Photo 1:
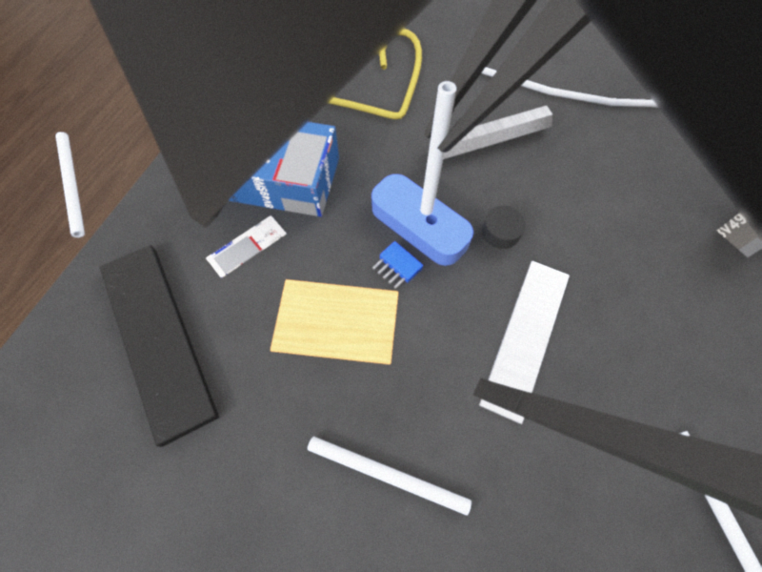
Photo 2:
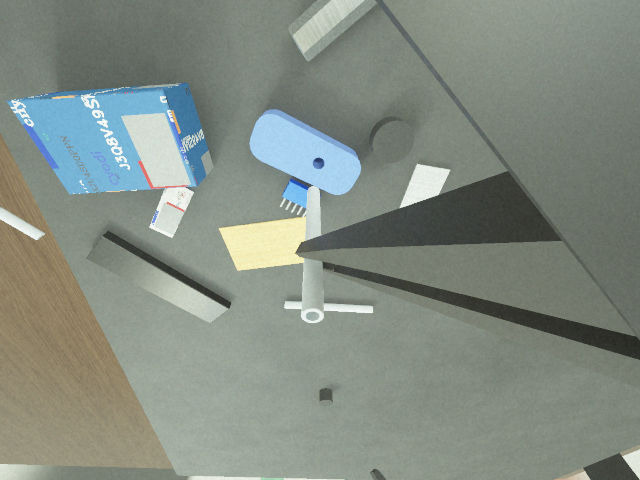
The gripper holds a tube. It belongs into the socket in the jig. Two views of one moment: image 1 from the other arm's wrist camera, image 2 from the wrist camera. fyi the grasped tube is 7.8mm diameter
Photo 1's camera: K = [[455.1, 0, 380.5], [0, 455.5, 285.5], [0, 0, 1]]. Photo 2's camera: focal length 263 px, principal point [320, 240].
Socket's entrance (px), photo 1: [431, 219]
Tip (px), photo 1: [426, 209]
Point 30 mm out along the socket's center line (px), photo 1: [436, 193]
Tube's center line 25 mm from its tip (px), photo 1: [430, 185]
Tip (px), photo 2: [313, 191]
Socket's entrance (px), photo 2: [318, 163]
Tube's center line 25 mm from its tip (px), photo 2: [313, 211]
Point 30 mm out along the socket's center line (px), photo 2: [319, 181]
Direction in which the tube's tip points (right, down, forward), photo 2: [-0.02, -0.59, 0.81]
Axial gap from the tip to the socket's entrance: 24.6 mm
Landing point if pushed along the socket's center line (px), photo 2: [313, 176]
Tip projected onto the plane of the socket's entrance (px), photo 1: [423, 230]

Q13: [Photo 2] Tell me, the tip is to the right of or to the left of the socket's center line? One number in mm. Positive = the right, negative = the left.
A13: -3.6

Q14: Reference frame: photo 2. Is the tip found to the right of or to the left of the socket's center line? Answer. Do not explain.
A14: Left

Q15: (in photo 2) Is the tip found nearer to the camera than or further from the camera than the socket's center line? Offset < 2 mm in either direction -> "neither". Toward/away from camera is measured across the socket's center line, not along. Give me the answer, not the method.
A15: Further

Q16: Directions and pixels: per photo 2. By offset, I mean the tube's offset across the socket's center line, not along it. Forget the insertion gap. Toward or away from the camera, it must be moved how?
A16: Toward the camera

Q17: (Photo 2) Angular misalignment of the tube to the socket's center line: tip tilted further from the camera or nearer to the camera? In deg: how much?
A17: 0.0 deg

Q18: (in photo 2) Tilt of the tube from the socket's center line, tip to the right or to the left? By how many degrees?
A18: 0.0 deg

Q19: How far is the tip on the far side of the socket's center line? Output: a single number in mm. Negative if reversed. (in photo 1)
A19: -9.1

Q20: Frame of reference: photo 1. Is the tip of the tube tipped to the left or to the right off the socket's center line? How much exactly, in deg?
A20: 0.0 deg
